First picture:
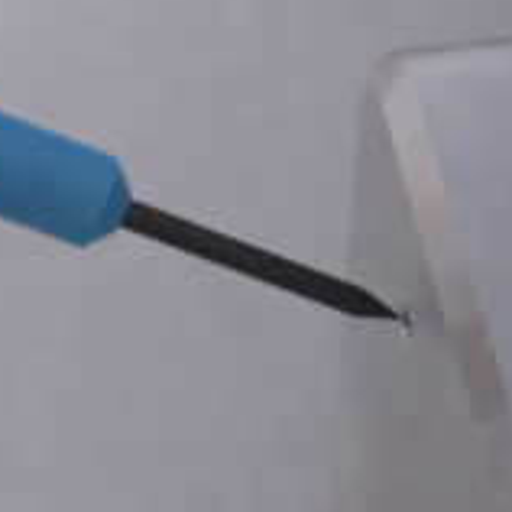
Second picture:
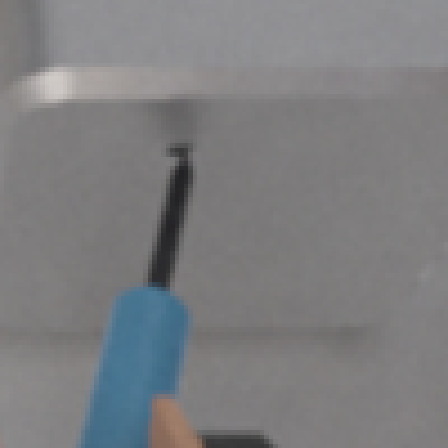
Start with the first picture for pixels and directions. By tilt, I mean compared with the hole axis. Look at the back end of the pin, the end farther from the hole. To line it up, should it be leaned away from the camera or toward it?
Away
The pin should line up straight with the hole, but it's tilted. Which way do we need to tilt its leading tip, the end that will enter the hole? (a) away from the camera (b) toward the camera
b
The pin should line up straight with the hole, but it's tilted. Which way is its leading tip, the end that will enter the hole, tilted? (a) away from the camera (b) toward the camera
a
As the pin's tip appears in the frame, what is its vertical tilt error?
Tip tilted down
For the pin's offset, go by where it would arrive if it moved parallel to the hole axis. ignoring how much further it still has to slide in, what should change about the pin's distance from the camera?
make it farther
